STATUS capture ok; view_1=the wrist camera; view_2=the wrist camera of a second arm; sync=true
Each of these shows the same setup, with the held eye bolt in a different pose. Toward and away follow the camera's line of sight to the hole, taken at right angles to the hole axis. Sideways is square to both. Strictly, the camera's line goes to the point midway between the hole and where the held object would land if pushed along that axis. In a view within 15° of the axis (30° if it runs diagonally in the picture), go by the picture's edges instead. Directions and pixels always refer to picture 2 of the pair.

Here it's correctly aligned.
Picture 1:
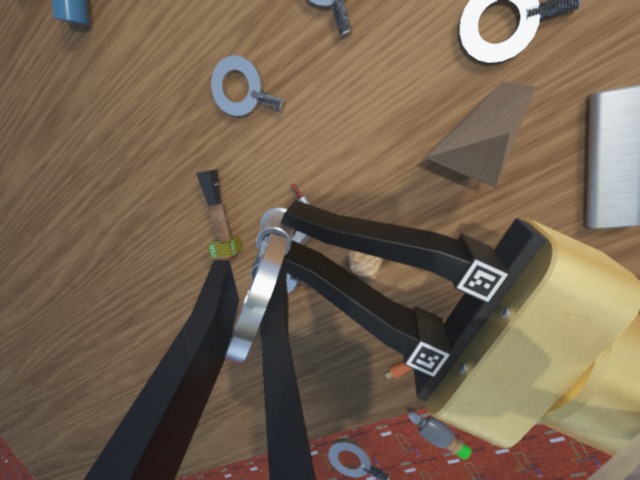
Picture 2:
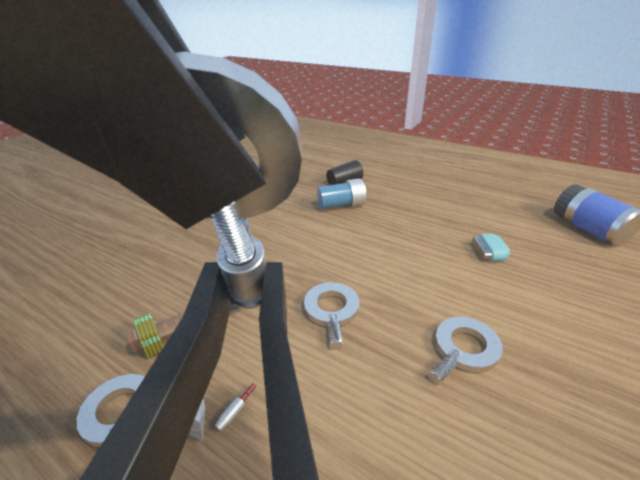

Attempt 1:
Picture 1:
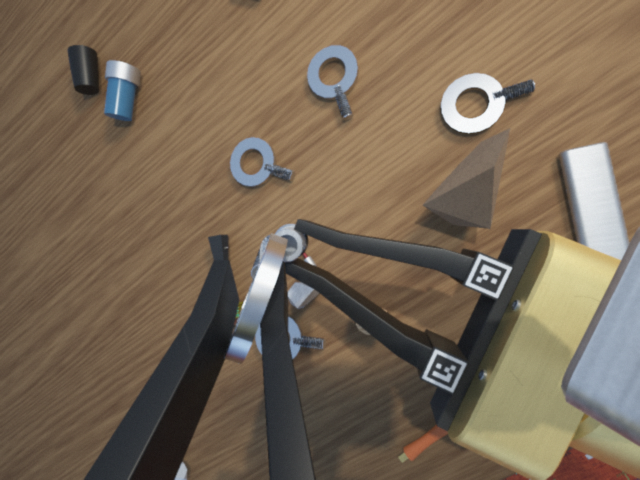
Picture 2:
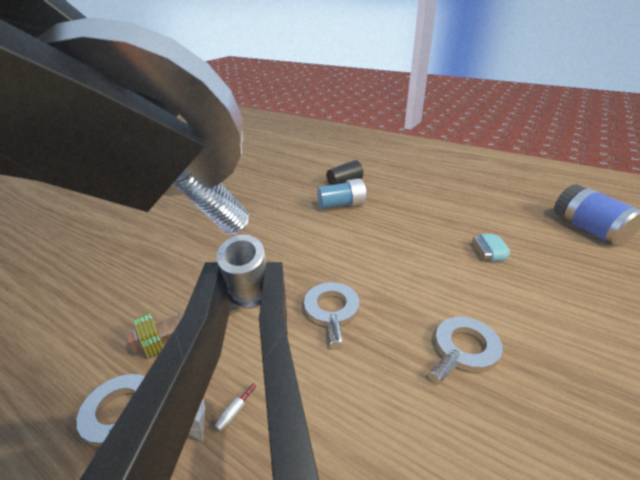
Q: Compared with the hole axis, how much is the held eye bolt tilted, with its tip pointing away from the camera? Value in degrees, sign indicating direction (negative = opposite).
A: 0.6
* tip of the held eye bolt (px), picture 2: (235, 221)
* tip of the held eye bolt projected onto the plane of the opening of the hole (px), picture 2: (241, 240)
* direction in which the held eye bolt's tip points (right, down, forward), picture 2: [0.31, 0.46, 0.83]

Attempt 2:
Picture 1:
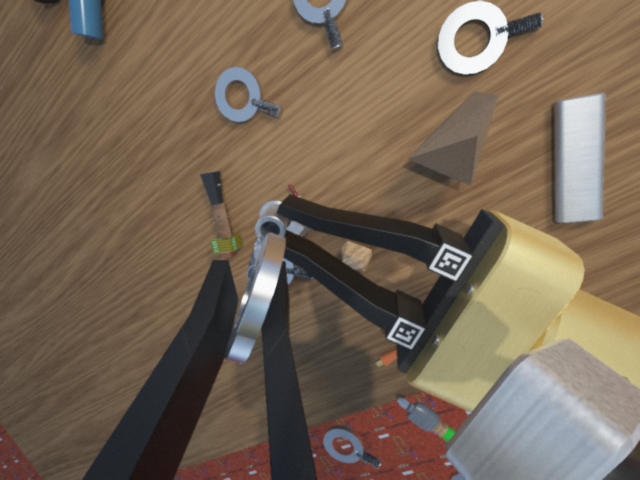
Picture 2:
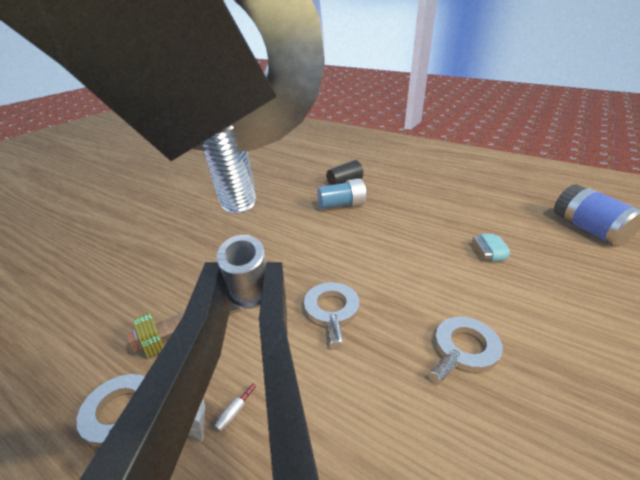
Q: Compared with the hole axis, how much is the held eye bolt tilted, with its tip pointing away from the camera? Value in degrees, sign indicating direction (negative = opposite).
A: 3.9
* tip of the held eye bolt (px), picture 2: (238, 200)
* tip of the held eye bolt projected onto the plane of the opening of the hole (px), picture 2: (252, 254)
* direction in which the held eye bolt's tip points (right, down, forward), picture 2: [-0.03, 0.55, 0.84]

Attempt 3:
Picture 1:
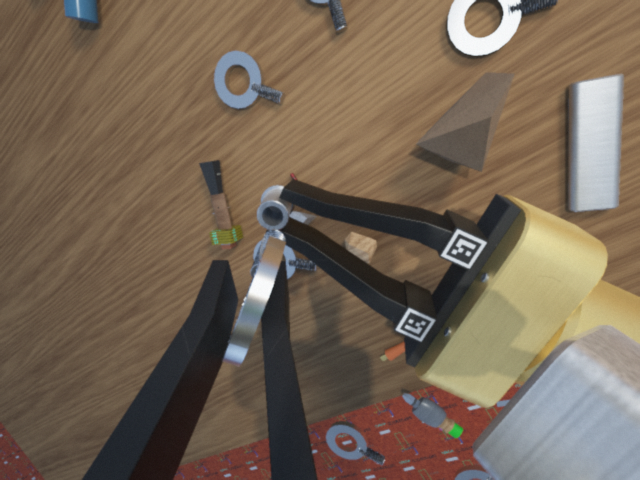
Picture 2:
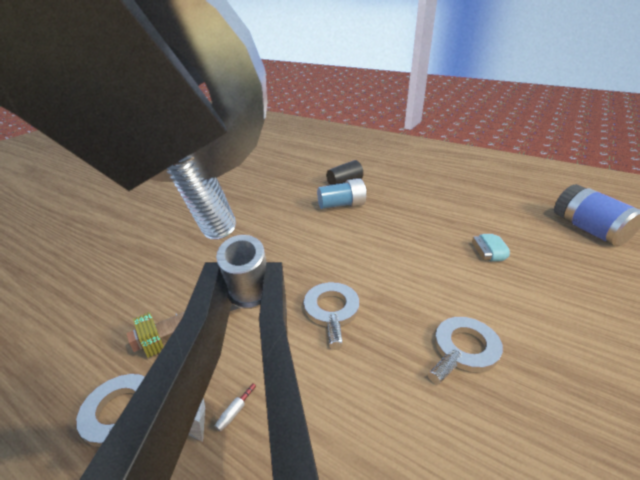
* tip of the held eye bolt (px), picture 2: (219, 226)
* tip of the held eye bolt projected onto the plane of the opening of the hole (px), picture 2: (232, 264)
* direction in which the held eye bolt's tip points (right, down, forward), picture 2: [0.10, 0.59, 0.80]

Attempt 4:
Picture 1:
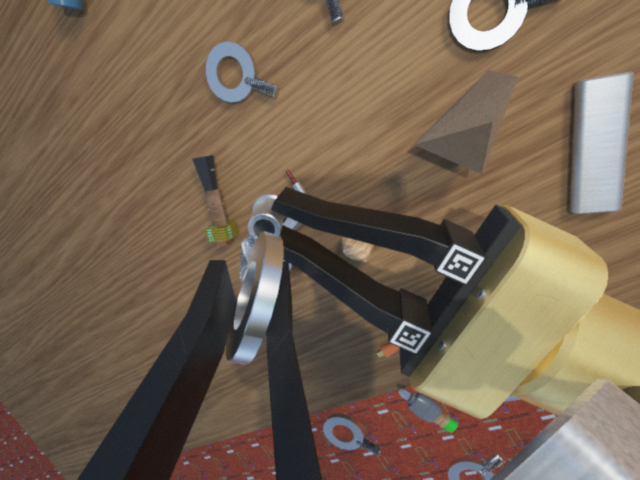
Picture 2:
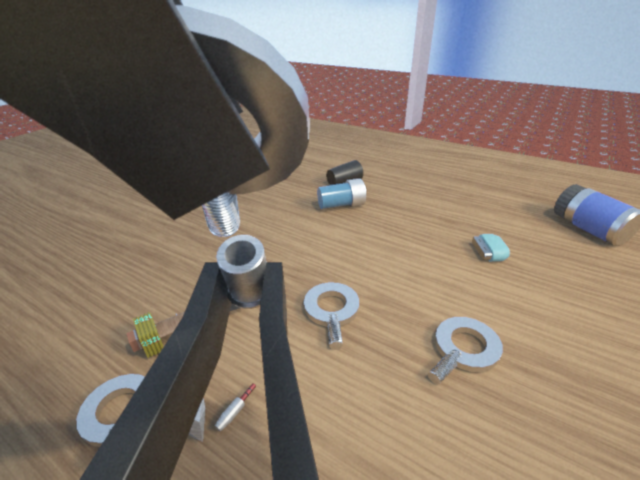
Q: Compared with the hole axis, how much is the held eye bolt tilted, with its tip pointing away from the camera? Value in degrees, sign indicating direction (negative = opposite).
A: 11.0
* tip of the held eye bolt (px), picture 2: (224, 223)
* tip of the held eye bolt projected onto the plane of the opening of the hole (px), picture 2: (231, 246)
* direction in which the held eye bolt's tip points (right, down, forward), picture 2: [-0.13, 0.46, 0.88]
